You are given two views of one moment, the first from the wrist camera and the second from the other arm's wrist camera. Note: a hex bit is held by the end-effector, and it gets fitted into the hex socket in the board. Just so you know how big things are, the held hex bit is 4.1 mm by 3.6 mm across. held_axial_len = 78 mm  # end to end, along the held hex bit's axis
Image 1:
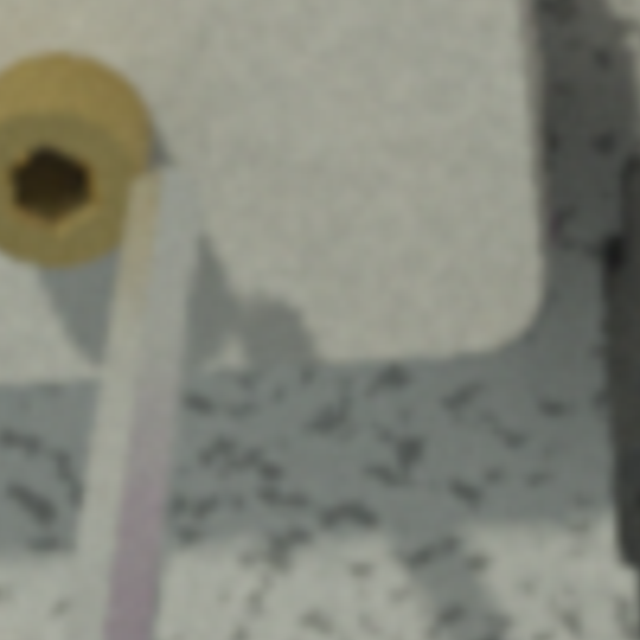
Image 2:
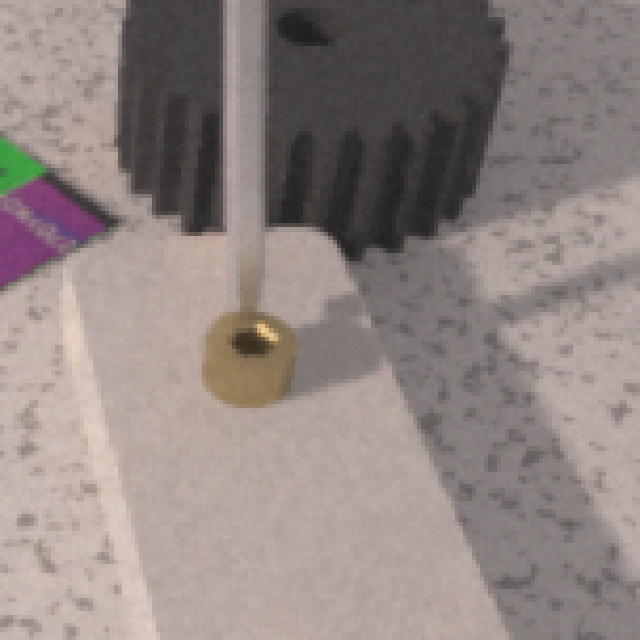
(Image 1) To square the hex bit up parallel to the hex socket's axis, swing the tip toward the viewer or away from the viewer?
Toward

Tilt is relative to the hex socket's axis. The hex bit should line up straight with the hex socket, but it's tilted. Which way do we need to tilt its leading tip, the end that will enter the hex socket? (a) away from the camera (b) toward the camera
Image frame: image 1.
b

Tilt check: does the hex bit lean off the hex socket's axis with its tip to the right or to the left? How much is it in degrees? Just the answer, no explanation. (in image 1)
0.2 deg left
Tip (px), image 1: (167, 197)
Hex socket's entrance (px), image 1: (50, 190)
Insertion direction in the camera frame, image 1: [0.01, -0.43, 0.90]
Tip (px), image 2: (245, 300)
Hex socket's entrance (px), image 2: (251, 340)
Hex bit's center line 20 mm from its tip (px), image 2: (245, 158)
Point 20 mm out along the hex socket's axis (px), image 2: (273, 199)
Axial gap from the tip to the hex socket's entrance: 0.0 cm
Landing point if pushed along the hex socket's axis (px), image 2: (245, 302)
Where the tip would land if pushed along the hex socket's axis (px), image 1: (167, 194)

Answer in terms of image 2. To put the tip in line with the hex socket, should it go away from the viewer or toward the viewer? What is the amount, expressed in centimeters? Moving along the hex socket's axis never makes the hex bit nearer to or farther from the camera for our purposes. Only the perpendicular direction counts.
0.6 cm toward

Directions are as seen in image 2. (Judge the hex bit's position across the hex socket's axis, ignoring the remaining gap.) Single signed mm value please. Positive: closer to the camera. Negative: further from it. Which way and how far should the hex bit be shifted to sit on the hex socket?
6
